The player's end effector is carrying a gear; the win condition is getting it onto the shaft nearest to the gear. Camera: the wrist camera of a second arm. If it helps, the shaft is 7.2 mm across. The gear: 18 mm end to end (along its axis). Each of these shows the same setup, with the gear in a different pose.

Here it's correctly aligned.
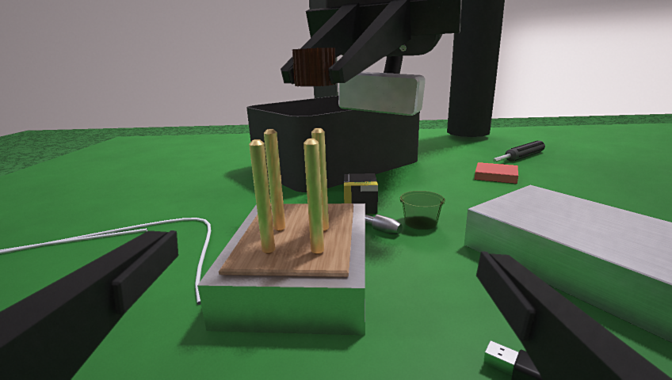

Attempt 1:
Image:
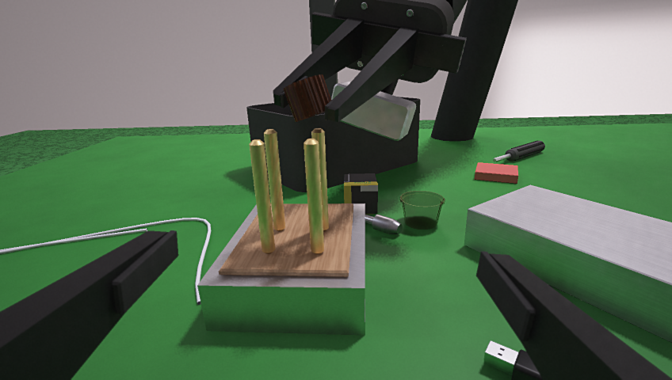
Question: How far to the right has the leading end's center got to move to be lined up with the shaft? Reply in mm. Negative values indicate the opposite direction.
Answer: +1.3

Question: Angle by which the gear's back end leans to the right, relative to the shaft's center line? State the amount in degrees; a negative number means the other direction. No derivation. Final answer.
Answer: -17

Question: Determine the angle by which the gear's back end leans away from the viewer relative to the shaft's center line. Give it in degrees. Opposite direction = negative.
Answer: +10

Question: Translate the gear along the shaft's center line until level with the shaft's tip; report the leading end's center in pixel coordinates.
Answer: (315, 130)

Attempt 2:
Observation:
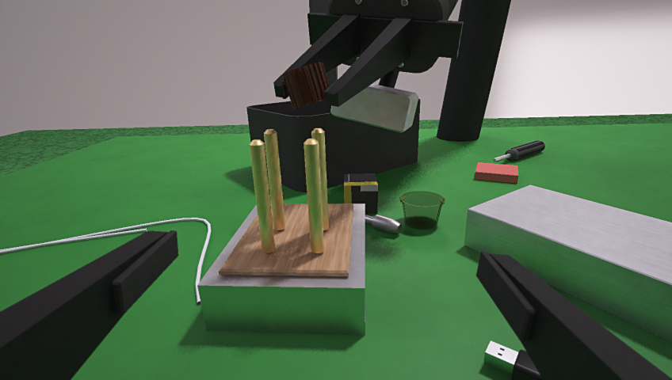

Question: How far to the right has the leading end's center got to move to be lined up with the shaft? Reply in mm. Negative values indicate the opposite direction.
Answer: +1.8

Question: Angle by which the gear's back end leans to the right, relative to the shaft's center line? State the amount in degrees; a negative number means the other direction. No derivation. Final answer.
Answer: -14

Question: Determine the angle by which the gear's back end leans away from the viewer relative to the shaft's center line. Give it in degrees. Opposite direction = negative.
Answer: +7

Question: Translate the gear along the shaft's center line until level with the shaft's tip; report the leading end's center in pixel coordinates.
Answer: (314, 130)

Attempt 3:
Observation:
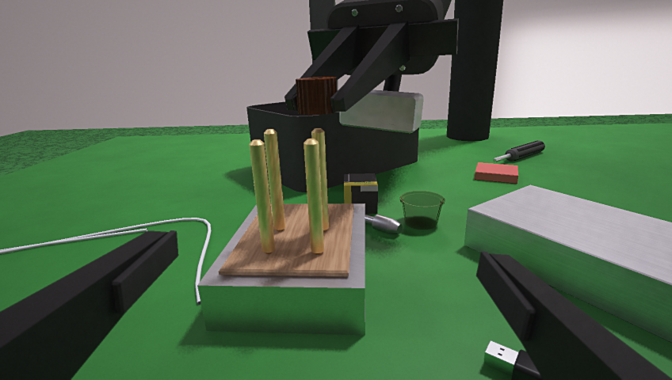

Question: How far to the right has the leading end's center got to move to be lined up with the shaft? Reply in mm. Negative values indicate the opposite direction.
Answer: -0.5

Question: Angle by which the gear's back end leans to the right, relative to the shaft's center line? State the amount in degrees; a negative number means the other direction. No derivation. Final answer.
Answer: 0

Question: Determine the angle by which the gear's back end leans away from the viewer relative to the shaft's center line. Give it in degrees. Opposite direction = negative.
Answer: 0

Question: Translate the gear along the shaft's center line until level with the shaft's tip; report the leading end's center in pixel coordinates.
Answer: (318, 127)

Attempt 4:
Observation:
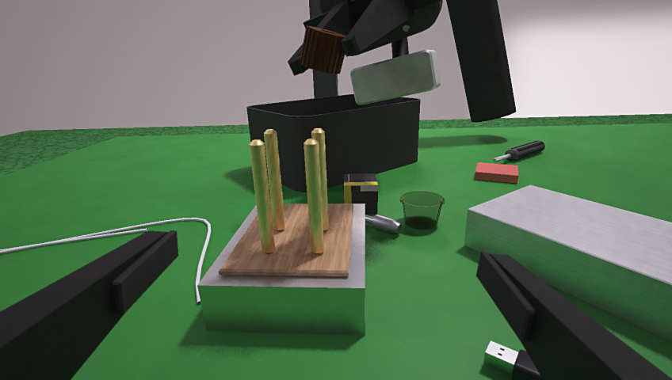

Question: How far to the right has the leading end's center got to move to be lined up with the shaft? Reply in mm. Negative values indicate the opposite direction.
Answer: -2.7

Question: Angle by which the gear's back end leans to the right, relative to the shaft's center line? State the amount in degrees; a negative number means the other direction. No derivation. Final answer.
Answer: +16

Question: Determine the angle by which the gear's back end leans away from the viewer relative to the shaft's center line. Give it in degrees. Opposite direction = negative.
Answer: -8

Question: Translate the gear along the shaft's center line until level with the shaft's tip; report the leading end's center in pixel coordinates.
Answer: (322, 128)

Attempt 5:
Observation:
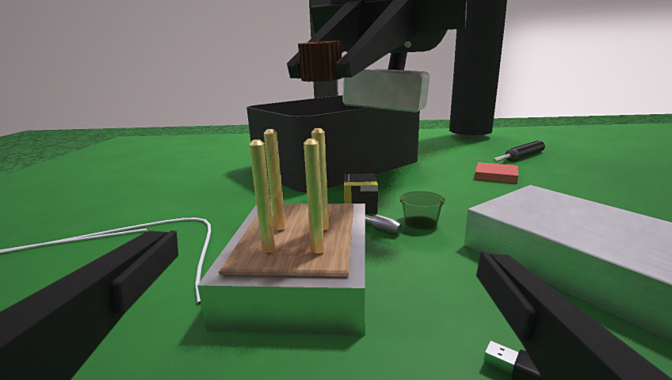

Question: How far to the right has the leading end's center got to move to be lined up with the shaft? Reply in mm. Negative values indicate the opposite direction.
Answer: -3.6

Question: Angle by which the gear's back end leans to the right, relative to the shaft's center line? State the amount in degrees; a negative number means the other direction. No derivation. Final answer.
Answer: -1

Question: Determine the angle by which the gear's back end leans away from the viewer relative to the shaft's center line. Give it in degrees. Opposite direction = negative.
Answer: -4

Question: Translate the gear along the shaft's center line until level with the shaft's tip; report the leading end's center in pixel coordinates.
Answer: (324, 128)

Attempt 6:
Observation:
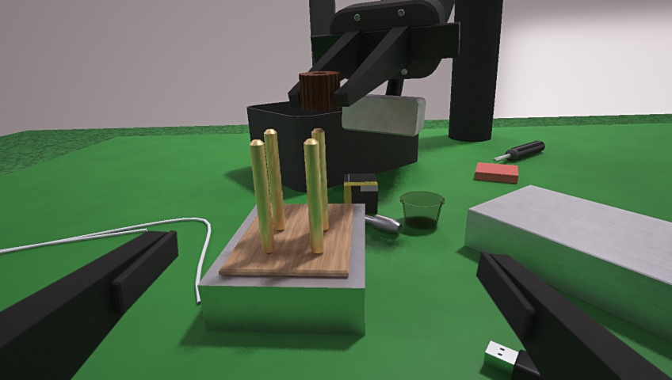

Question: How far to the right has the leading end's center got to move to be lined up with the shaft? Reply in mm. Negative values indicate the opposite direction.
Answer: -2.3

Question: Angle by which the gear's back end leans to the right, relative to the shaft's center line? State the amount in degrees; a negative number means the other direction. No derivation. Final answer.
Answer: 0

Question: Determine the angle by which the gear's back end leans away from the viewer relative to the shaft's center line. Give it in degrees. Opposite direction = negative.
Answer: -3

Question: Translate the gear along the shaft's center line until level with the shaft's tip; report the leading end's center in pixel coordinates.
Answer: (321, 127)

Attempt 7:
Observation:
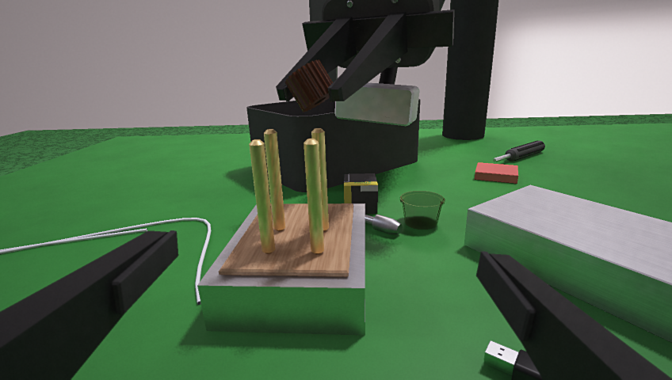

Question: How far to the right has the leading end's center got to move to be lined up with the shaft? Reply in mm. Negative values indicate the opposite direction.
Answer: -2.0

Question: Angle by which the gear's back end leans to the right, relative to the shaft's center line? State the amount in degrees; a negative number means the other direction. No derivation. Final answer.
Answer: -29

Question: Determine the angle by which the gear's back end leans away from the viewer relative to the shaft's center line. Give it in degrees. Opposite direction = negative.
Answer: +16

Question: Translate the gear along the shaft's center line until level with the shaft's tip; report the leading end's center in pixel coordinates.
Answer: (321, 128)
